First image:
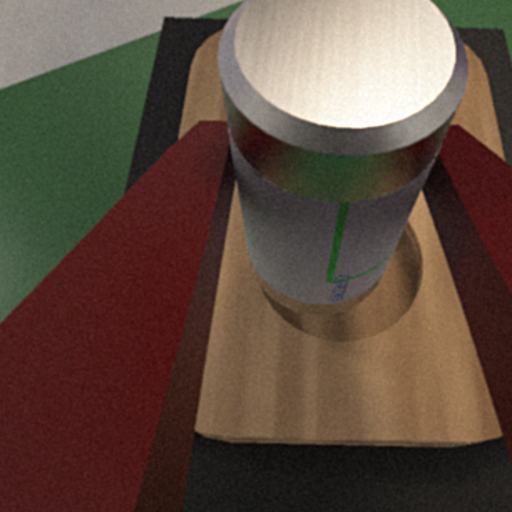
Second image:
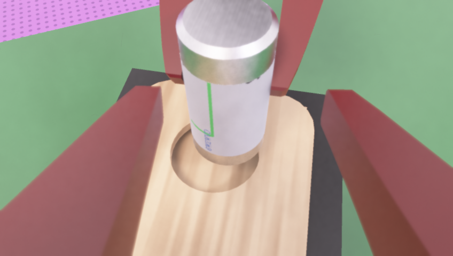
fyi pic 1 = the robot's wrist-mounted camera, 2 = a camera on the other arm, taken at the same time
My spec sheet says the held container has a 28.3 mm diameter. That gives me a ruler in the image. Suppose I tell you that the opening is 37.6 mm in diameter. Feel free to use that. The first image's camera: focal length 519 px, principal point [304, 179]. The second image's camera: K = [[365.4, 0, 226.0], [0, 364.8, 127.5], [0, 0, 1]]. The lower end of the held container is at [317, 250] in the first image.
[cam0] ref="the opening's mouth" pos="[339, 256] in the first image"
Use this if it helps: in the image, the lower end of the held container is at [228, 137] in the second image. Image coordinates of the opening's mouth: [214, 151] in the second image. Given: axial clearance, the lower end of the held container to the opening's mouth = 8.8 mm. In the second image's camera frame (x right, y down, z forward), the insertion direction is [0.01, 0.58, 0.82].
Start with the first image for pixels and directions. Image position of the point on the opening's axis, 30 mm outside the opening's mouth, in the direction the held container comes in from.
[354, 189]
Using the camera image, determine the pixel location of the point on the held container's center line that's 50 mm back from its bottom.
[338, 90]
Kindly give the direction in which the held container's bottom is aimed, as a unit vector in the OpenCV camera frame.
[-0.03, 0.51, 0.86]
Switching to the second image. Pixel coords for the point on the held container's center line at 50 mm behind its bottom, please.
[227, 41]
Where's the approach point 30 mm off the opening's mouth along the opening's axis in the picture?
[211, 107]
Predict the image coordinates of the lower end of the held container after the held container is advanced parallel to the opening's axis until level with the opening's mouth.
[228, 148]
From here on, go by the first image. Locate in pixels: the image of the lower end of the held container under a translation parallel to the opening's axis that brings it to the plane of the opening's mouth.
[315, 266]
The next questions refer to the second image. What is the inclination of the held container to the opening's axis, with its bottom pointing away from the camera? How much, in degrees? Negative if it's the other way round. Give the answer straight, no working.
0
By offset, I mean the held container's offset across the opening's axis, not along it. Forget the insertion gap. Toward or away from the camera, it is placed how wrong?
Too far away from the camera
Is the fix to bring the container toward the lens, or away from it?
Toward the lens, 1 mm.
